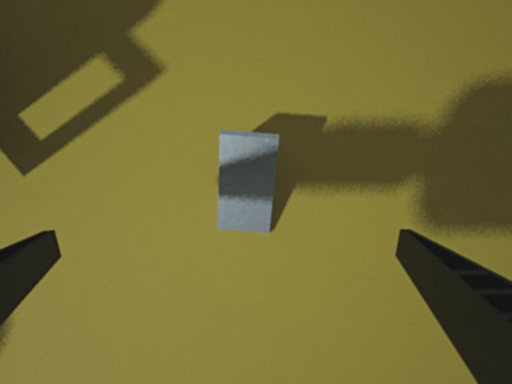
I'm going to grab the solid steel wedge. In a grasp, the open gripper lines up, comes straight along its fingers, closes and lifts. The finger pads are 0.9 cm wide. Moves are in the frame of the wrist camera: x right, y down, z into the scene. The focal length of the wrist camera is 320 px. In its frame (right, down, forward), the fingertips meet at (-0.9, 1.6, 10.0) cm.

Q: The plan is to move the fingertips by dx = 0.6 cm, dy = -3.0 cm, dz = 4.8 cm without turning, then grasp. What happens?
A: It's held firmly, and lifts cleanly.

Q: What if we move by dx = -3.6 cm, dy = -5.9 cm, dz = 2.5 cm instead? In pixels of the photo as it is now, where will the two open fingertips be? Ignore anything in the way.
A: (5, 81) and (277, 80)

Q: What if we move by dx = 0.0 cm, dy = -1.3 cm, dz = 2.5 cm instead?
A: (97, 200) and (369, 199)
